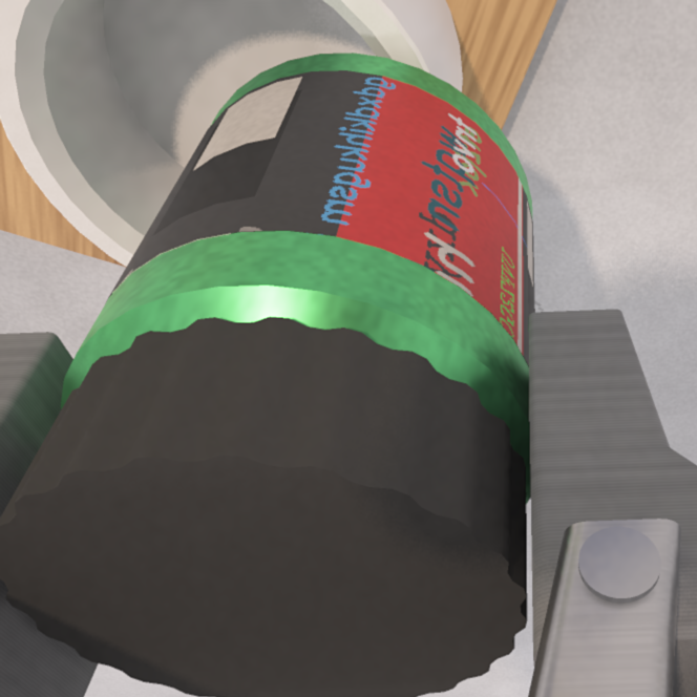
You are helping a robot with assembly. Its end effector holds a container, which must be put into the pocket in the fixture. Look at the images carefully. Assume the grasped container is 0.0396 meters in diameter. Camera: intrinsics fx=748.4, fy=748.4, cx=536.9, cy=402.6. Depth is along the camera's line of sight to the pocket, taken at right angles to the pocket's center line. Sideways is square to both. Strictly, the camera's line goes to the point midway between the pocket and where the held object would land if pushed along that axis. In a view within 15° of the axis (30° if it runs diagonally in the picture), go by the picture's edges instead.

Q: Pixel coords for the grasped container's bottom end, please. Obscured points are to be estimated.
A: [373, 209]

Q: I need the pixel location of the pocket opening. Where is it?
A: [233, 151]

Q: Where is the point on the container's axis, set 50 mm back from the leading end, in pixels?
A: [288, 562]

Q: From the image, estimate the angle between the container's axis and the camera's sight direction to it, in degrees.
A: 34.1°

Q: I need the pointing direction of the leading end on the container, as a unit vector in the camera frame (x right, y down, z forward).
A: [-0.02, -0.73, 0.68]

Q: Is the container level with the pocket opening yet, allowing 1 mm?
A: Yes

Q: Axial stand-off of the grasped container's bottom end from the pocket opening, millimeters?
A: 0.1 mm

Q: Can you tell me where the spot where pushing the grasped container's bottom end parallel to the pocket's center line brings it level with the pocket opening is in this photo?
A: [373, 208]
